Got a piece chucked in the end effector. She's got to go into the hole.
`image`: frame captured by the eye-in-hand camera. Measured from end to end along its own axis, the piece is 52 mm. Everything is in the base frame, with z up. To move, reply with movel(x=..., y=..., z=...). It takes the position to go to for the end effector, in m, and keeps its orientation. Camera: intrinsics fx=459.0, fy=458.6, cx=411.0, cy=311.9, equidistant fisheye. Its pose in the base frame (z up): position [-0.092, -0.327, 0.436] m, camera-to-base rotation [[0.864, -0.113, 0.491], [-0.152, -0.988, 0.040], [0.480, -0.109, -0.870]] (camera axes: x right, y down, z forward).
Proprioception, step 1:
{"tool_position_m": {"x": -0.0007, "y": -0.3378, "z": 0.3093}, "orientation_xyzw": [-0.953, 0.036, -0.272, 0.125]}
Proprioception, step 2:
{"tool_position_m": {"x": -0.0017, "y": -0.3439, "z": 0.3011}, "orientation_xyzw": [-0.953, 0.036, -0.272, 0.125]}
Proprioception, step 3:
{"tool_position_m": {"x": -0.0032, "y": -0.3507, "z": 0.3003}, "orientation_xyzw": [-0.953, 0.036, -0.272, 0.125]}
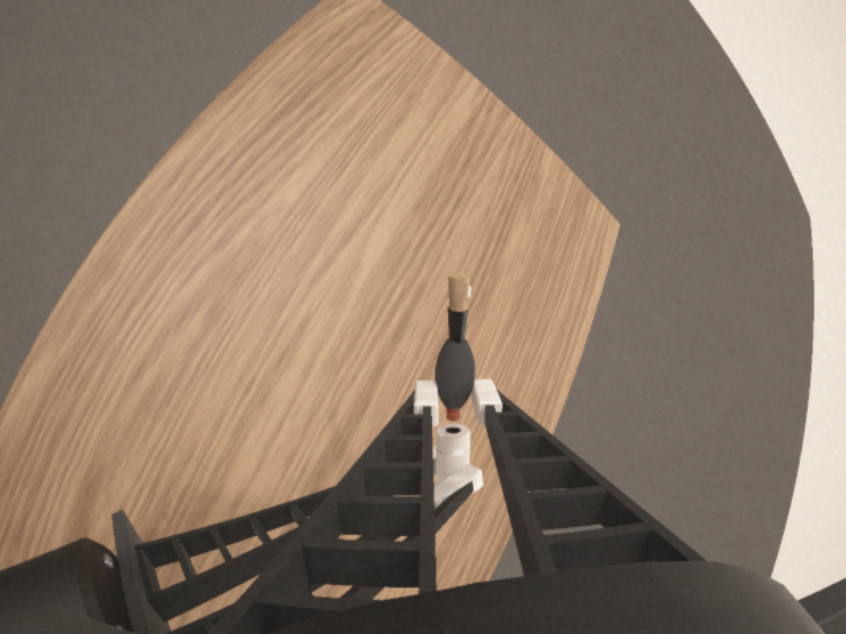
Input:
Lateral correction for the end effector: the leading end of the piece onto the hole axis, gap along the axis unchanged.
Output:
movel(x=-0.0022, y=-0.3504, z=0.2992)
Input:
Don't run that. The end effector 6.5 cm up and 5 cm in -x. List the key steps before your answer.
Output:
Now at {"x": -0.0032, "y": -0.3507, "z": 0.3003}
Move by {"x": -0.0500, "y": 0.0000, "z": 0.0650}
x: -0.0032 - 0.0500 = -0.0532
y: -0.3507 + 0.0000 = -0.3507
z: 0.3003 + 0.0650 = 0.3653
Answer: movel(x=-0.0532, y=-0.3507, z=0.3653)
